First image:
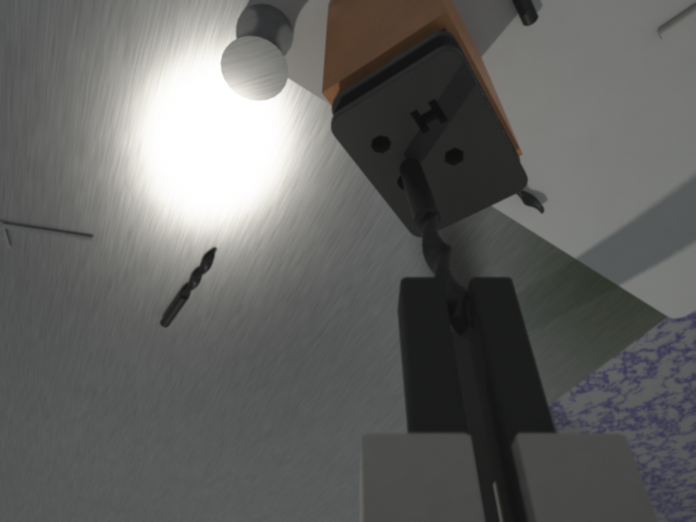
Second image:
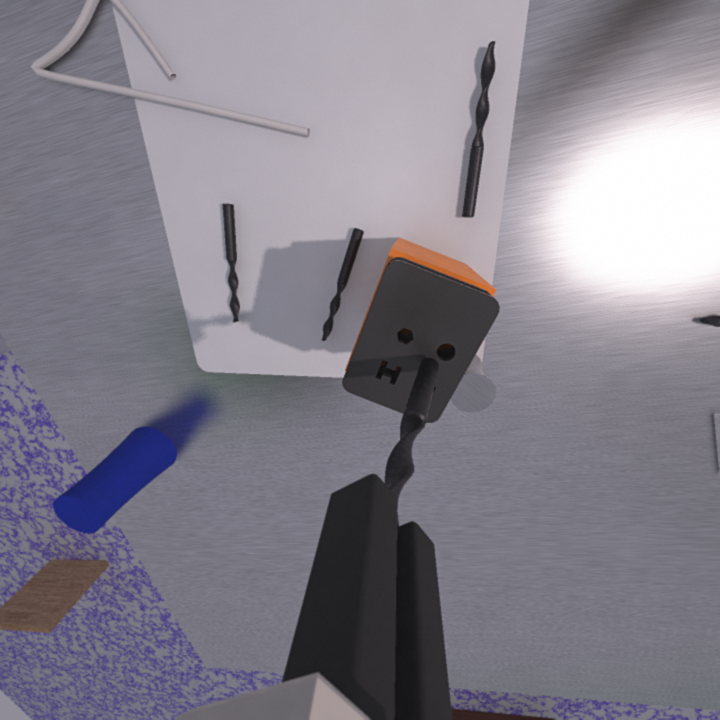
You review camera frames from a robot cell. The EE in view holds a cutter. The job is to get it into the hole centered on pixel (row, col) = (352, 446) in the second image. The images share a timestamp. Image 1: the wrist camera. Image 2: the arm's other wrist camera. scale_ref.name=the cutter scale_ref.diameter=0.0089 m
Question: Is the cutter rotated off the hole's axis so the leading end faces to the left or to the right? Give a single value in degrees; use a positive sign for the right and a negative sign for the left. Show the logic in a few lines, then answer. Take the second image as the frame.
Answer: Leading end at (429, 365)
50 mm back along its center line: (411, 429)
If it were straight, that would be at (436, 423)
The difference has a component of 26.5 px to the left
At about 2.86 px/mm, that's 26.5 / 2.86 = 9.3 mm
Its back end leans asin(9.3 / 50) = 11° that way, so its leading end points to the right
Answer: +11

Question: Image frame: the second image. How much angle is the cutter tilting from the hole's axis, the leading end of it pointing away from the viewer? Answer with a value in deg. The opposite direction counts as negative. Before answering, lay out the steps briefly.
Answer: Leading end at (429, 365)
50 mm back along its center line: (411, 429)
If it were straight, that would be at (436, 423)
The difference has a component of 4.8 px away from the viewer
At about 2.41 px/mm, that's 4.8 / 2.41 = 2.0 mm
Its back end leans asin(2.0 / 50) = 2° that way, so its leading end points toward the viewer
Answer: -2

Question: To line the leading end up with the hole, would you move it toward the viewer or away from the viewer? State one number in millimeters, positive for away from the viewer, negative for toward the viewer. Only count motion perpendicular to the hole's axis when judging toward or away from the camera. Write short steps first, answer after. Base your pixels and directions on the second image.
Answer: The second image: leading end at (429, 365), hole at (446, 352)
The first image: leading end at (410, 167), hole at (408, 181)
Let g be the gap along the axis, d the offset away from the second image's camera, and s the offset to the right in the second image
s ≈ -8.7 mm
In the second image it looks 4.2 mm out along the axis: 0.38 g + 0.92 d + 0.06 s = 4.2
In the first image it looks -5.4 mm out along the axis: 0.58 g - 0.44 d + 0.69 s = -5.4
Solving: g = 3.8 mm, d = 3.6 mm
Answer: -3.6

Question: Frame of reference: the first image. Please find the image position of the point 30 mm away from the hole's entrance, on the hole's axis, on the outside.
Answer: (414, 227)

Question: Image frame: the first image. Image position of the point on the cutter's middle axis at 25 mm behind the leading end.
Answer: (419, 194)

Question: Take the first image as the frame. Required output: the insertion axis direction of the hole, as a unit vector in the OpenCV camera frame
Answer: [0.00, -0.69, 0.72]

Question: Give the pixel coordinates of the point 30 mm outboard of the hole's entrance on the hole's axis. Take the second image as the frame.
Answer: (452, 379)

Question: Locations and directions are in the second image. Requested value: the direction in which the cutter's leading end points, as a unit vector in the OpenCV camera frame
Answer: [0.31, -0.45, 0.84]

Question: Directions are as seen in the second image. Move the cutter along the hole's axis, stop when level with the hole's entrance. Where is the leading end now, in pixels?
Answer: (429, 362)

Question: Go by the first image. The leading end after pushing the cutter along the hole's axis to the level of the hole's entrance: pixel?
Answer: (409, 162)

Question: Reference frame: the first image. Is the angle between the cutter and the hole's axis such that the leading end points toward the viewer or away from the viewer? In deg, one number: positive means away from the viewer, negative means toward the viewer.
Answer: +10

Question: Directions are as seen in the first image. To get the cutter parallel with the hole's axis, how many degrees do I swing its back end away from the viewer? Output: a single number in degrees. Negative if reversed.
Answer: +10
